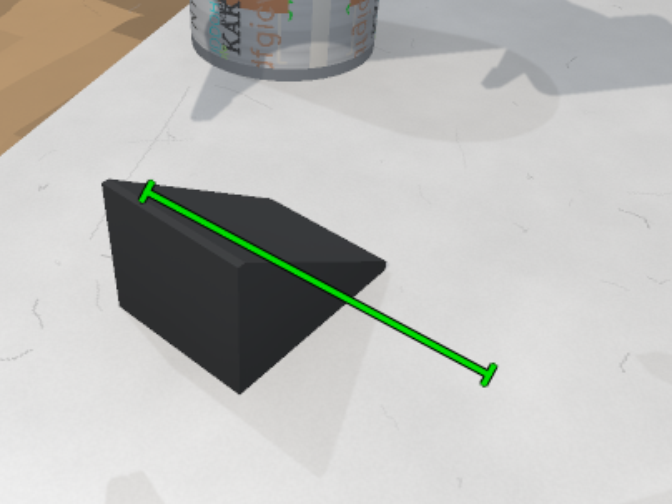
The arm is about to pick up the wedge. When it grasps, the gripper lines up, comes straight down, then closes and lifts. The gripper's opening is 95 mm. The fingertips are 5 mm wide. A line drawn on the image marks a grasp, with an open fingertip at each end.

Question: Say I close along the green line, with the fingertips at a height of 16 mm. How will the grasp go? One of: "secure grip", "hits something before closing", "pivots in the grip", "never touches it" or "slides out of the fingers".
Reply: secure grip
